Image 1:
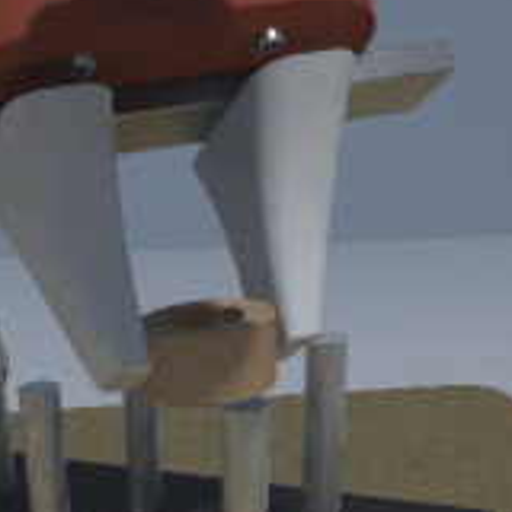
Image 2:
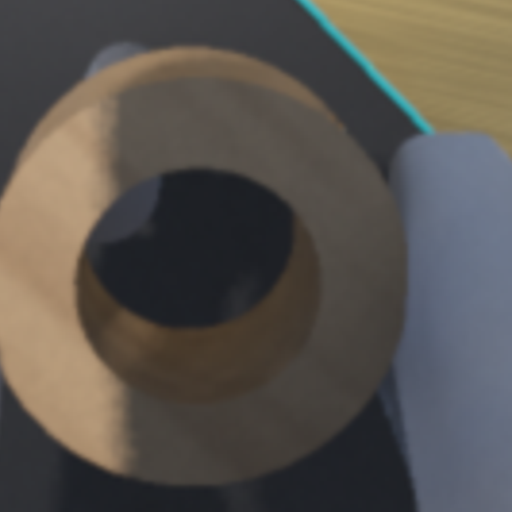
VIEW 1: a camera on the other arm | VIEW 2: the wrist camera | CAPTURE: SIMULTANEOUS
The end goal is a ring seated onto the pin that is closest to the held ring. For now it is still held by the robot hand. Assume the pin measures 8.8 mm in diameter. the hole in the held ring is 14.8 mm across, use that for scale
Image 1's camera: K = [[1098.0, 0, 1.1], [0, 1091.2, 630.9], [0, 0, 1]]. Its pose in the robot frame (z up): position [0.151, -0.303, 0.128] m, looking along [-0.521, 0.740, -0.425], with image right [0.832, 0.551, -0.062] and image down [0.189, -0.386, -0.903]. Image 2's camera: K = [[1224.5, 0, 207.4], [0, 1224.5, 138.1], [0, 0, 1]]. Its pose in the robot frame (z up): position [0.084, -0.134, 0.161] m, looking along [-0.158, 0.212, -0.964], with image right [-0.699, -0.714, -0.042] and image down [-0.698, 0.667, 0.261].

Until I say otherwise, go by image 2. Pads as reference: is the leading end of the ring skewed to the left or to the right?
Left

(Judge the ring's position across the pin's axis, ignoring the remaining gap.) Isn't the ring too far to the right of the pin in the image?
Yes

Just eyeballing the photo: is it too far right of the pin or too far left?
It's too far right.

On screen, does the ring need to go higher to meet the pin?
Yes

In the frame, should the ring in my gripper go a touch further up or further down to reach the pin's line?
up
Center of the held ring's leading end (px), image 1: [207, 384]
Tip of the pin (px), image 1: [245, 404]
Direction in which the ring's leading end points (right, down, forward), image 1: [0.15, 0.86, 0.49]
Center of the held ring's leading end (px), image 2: [189, 229]
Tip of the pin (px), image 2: [98, 185]
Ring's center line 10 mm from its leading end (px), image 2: [196, 274]
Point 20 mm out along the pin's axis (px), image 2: [74, 269]
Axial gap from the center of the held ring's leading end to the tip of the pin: 4.3 mm
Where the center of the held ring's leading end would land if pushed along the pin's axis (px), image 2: [189, 213]
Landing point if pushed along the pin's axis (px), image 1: [207, 407]

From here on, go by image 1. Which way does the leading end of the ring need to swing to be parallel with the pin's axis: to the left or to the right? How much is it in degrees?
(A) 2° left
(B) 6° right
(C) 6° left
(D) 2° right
A

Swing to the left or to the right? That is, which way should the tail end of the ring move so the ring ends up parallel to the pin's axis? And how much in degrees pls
2° right
